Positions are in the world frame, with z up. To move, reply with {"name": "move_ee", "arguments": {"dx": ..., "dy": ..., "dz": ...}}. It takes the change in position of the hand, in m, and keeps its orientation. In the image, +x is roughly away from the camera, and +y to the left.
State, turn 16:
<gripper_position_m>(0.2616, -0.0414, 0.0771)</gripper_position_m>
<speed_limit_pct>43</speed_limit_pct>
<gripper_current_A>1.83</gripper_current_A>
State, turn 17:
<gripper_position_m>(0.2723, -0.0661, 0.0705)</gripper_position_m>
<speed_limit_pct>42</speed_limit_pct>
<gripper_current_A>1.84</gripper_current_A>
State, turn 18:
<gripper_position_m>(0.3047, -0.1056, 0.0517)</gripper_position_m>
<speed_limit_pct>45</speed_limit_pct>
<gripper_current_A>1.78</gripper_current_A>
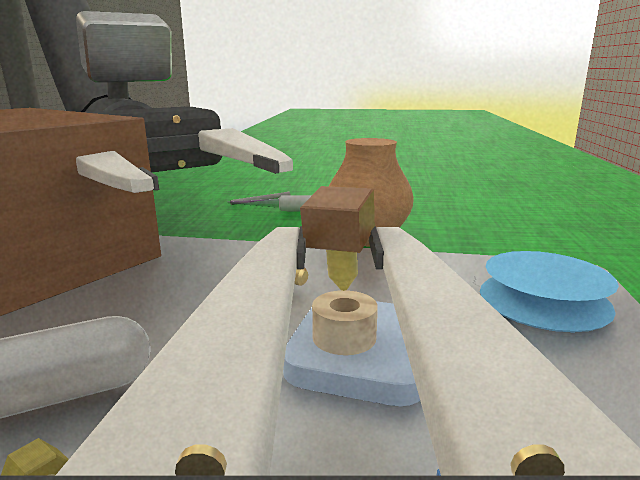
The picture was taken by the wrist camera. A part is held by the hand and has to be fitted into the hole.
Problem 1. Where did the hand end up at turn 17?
(0.2723, -0.0661, 0.0705)
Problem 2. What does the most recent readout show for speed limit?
45%
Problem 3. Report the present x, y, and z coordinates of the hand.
(0.3047, -0.1056, 0.0517)
